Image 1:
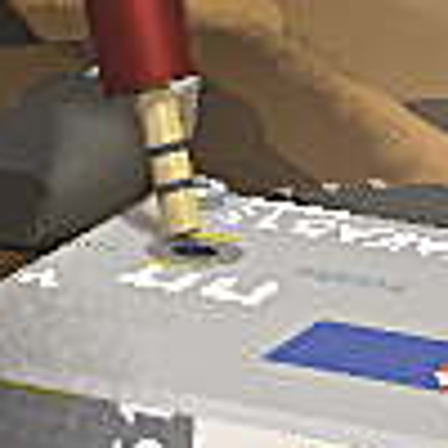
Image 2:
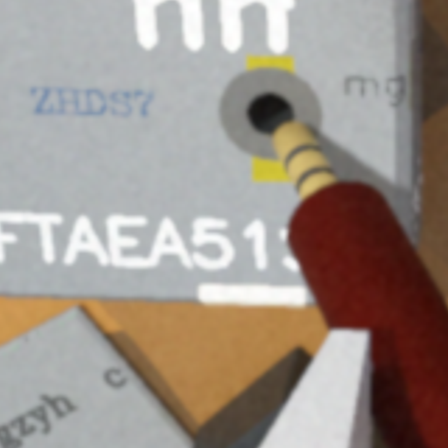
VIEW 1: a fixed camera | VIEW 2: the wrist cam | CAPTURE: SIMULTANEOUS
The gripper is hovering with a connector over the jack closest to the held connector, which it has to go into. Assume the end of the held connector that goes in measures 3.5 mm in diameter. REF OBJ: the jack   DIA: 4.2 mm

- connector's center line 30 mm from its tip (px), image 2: [404, 348]
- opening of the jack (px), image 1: [194, 251]
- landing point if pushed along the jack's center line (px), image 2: [291, 132]
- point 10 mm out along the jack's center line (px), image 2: [253, 166]
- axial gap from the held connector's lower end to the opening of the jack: 1 mm
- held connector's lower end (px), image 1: [185, 237]
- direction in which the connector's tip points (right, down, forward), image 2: [-0.39, -0.56, 0.73]
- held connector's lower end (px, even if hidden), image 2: [290, 135]
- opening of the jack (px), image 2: [270, 114]
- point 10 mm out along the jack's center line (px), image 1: [207, 143]
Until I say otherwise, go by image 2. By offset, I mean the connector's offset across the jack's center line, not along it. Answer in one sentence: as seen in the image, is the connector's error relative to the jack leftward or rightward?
Its error is rightward.
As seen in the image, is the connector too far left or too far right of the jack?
Too far right
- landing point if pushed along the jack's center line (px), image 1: [184, 244]
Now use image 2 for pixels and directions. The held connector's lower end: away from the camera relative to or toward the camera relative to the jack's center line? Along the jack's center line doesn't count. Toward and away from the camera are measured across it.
away
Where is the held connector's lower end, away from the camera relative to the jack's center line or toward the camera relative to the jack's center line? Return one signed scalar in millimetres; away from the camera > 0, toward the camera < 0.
1
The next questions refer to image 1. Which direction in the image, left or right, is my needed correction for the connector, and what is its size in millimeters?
Right, 1 mm
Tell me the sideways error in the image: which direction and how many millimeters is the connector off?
Left, 1 mm
